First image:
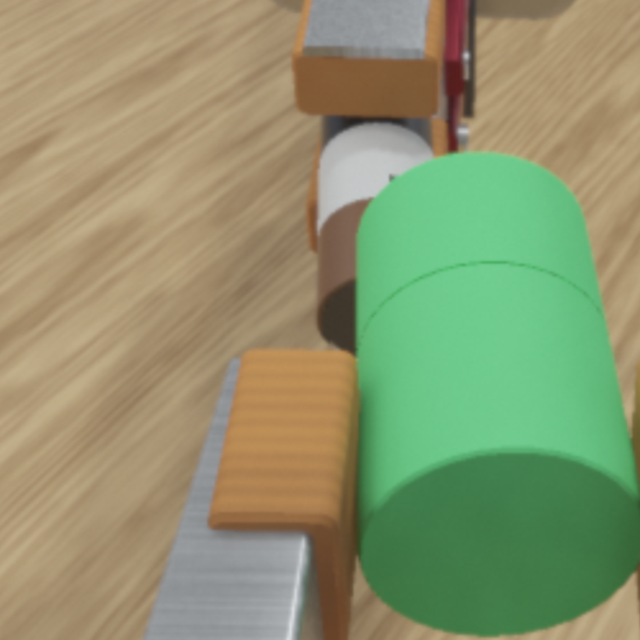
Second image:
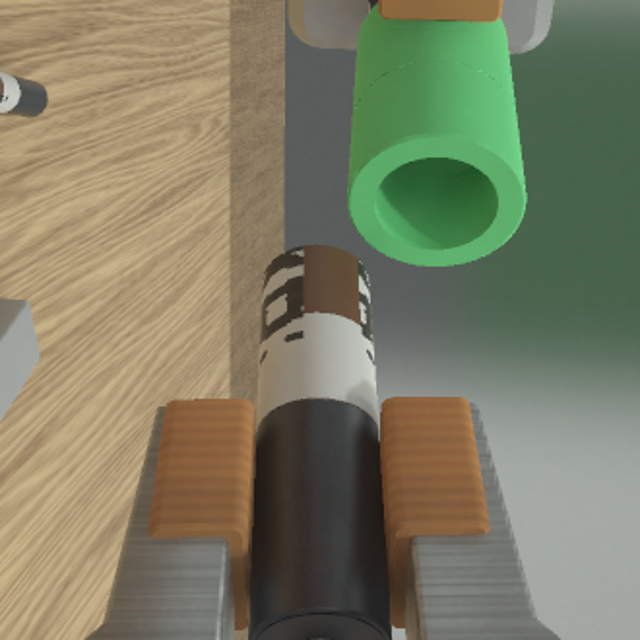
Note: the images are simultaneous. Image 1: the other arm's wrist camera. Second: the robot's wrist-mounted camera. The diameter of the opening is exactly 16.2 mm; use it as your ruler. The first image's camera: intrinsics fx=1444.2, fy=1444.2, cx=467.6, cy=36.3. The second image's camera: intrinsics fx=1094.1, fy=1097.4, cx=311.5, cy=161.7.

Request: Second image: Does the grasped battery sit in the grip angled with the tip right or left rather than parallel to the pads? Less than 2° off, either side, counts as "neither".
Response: neither
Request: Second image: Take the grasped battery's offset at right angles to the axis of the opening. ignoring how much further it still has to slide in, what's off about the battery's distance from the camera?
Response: it's too far
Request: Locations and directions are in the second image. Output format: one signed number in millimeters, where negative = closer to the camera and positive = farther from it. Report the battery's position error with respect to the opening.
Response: 9.7
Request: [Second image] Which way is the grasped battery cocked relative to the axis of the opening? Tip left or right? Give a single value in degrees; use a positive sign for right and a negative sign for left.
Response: -4.3
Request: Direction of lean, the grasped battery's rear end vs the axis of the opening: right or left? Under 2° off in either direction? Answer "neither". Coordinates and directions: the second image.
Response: Right
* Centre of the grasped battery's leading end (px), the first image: (380, 321)
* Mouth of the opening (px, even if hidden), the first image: (471, 241)
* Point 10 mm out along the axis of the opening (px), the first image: (465, 179)
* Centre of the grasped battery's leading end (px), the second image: (315, 281)
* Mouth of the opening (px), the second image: (436, 205)
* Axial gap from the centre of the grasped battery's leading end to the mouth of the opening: 5.2 mm
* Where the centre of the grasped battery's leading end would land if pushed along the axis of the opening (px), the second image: (318, 253)
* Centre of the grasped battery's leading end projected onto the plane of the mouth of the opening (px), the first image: (381, 355)
